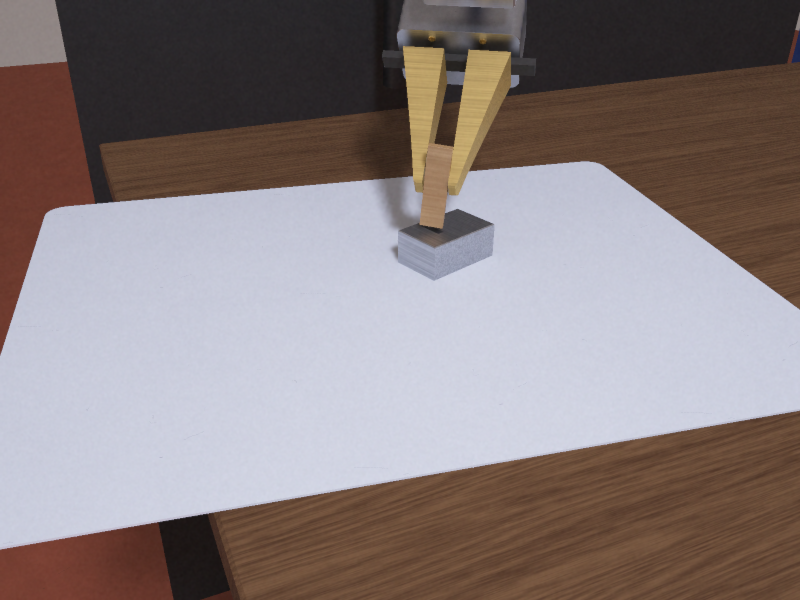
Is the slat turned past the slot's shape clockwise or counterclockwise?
counterclockwise

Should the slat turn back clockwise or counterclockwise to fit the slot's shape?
clockwise

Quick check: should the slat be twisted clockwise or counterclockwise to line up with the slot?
clockwise

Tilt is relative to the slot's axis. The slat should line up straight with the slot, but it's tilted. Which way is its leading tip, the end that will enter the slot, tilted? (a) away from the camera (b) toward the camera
a

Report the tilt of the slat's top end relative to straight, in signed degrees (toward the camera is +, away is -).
+5°

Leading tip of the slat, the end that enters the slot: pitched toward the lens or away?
Away

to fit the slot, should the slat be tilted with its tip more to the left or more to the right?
right

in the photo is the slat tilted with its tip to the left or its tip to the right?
left
